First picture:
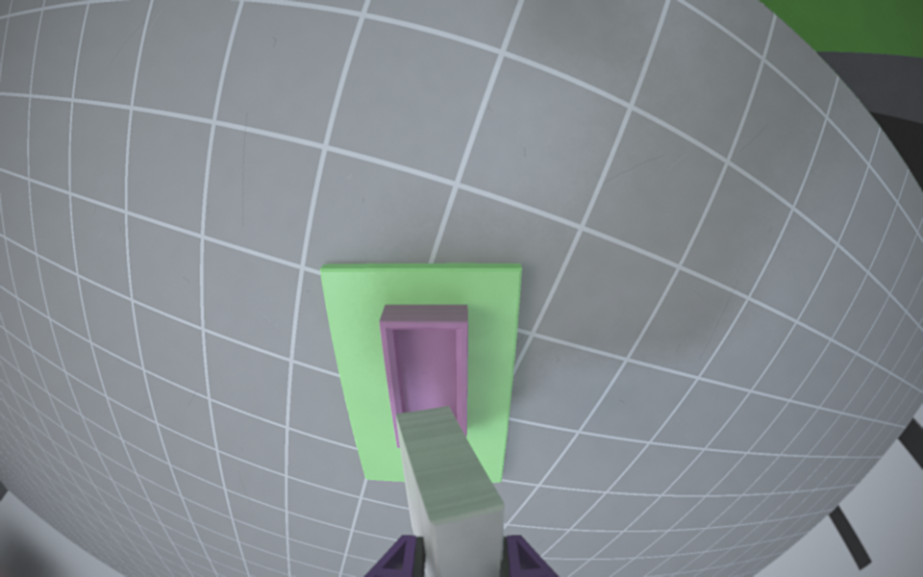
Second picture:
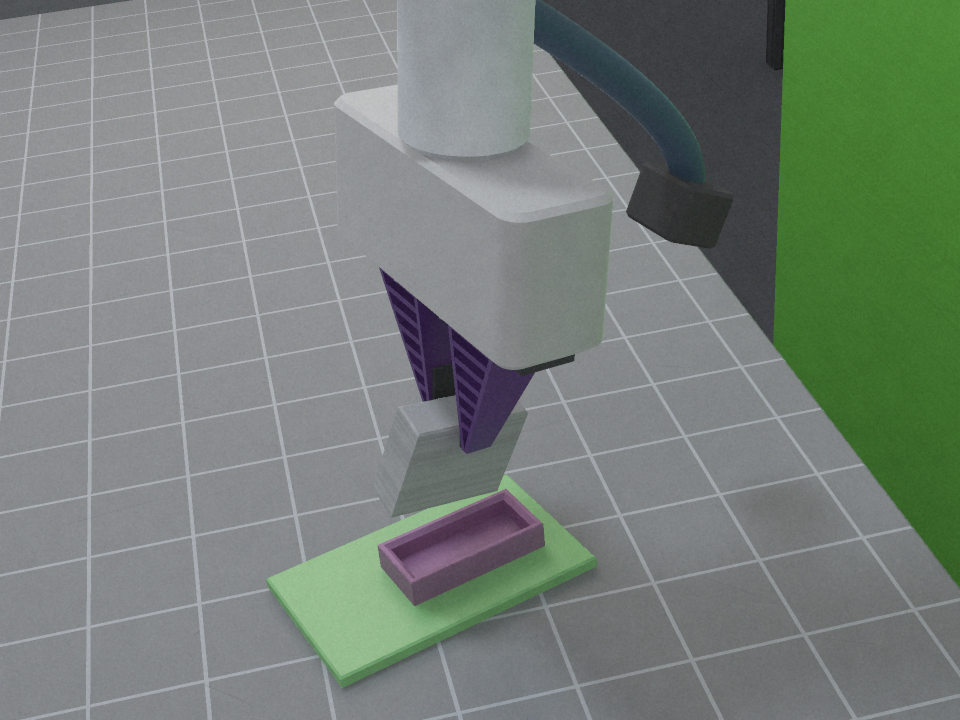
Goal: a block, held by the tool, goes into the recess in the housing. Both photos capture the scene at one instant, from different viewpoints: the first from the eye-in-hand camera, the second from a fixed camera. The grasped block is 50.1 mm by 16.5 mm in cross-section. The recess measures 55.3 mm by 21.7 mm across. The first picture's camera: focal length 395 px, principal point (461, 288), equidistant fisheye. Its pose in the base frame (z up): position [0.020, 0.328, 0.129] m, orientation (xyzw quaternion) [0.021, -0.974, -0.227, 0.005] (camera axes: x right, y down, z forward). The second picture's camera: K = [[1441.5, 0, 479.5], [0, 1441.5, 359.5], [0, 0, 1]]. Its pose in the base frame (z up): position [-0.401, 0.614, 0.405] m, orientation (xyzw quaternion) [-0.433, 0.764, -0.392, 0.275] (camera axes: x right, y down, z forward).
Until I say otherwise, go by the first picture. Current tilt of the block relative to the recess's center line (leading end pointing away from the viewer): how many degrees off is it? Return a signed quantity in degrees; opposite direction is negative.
15

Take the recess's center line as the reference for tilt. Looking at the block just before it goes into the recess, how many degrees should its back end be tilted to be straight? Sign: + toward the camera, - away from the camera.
-15°

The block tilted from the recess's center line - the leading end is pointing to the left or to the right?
left

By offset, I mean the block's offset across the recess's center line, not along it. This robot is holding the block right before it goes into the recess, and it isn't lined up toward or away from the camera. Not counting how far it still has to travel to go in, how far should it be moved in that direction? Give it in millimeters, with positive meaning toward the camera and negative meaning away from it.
+9.5 mm

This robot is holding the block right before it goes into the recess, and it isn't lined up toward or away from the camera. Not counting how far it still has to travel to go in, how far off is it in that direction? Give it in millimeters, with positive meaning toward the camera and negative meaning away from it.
-9.5 mm
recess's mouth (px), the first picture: (427, 394)
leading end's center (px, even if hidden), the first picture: (427, 470)
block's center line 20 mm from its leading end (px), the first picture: (442, 510)
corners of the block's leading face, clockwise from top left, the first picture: (398, 414), (445, 407), (452, 514), (413, 522)
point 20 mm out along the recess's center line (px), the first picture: (423, 433)
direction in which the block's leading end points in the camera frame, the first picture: [-0.29, -0.22, 0.93]
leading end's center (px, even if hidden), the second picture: (435, 490)
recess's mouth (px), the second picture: (460, 533)
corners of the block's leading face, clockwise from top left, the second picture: (374, 490), (476, 465), (493, 491), (391, 517)
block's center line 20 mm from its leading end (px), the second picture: (447, 456)
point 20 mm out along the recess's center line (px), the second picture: (456, 496)
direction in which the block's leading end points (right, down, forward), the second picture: [-0.26, 0.73, 0.63]
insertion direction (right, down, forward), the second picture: [0.08, 0.84, 0.54]
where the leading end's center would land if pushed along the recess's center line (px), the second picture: (441, 544)
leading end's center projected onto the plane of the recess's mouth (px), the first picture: (432, 413)

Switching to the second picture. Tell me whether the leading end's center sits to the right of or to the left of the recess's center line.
left

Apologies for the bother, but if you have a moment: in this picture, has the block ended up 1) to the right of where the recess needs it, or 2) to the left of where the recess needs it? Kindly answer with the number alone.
2
